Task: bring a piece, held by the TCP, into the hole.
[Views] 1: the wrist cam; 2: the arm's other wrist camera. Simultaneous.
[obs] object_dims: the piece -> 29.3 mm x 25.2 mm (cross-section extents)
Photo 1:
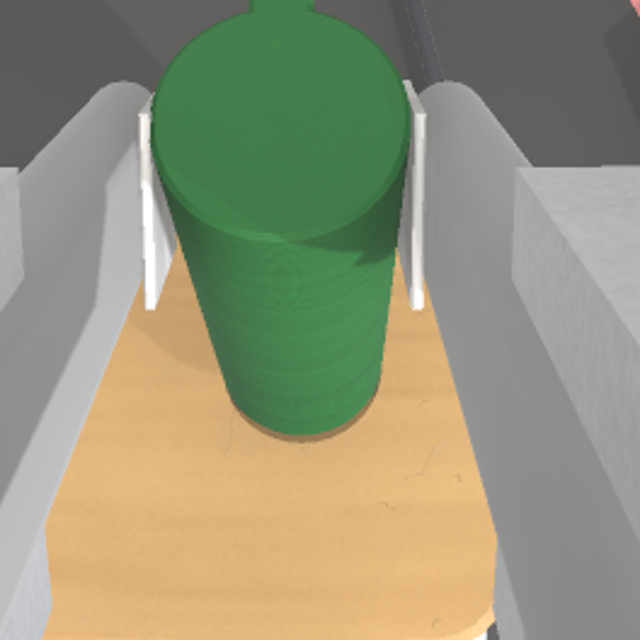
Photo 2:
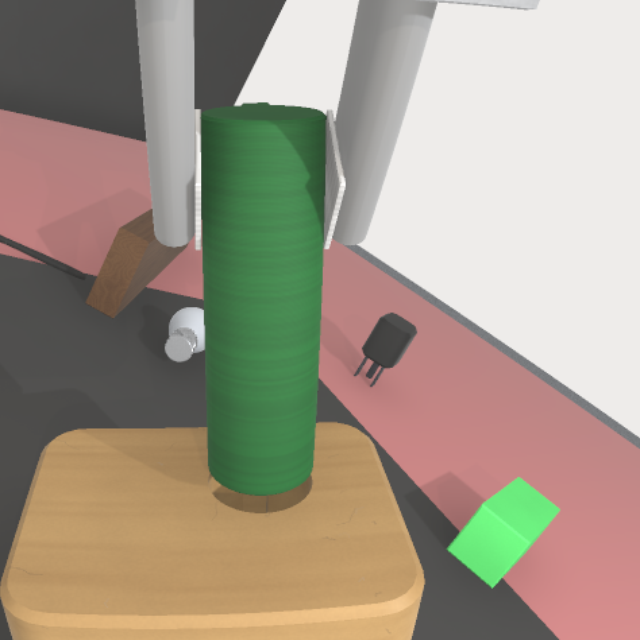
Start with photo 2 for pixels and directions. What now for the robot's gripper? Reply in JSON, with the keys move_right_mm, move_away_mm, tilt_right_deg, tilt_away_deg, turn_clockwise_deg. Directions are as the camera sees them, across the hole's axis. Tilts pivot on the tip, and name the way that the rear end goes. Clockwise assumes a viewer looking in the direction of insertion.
{"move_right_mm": 0.0, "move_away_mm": 0.0, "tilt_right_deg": 0, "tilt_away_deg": 0, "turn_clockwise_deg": 0}
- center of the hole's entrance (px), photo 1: (302, 365)
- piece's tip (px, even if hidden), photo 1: (301, 357)
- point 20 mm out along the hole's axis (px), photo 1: (298, 328)
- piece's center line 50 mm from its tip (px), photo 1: (290, 243)
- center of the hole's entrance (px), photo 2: (260, 480)
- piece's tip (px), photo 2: (260, 465)
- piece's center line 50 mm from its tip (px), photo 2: (262, 271)
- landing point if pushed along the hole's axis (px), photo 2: (260, 480)
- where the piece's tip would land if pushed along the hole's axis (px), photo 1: (302, 365)

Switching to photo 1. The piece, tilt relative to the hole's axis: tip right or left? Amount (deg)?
right, 0.1°
